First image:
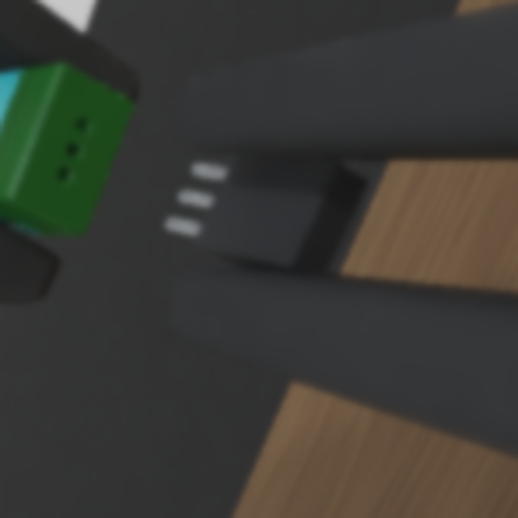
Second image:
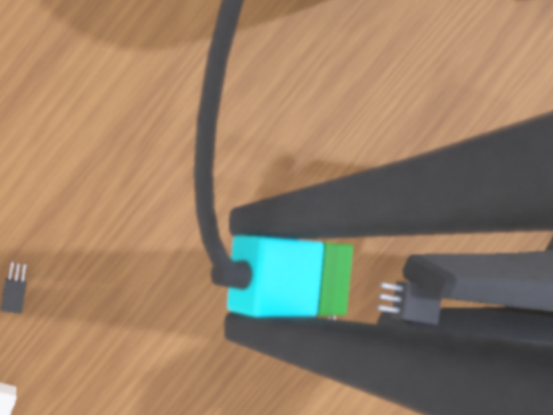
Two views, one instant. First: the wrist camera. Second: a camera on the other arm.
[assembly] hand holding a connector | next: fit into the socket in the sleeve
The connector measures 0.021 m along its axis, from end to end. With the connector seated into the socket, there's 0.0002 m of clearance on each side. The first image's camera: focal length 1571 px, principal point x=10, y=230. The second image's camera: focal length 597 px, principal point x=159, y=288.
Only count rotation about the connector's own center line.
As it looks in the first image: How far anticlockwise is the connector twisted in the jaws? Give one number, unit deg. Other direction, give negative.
-23
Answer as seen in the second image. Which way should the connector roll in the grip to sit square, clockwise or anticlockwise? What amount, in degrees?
Clockwise, 23°
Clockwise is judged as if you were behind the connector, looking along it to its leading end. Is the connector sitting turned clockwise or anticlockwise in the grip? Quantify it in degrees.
Clockwise, 23°
